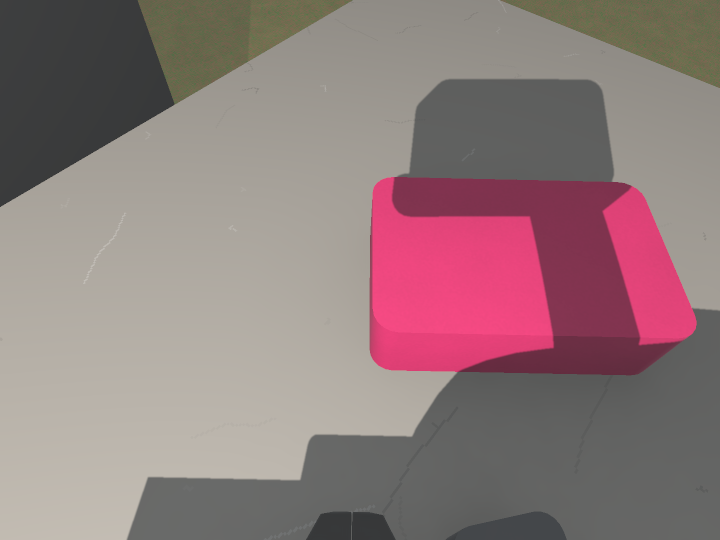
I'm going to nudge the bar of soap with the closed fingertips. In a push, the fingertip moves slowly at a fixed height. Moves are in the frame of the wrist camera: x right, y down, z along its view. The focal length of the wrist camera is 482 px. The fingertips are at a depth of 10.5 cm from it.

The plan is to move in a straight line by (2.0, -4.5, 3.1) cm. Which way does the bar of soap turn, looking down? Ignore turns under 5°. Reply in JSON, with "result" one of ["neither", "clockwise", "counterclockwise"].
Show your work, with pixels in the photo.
The push goes from (351, 521) to (423, 306).
In the photo, it goes mostly up.
The center of mass is at (508, 272). Projected to the push's height, it's at (506, 277).
The push's line passes left of the center of mass.
Pushing up, left of the center of mass, turns it clockwise.
Answer: {"result": "clockwise"}

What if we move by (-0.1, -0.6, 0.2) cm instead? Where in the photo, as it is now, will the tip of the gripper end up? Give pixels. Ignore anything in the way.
(348, 488)
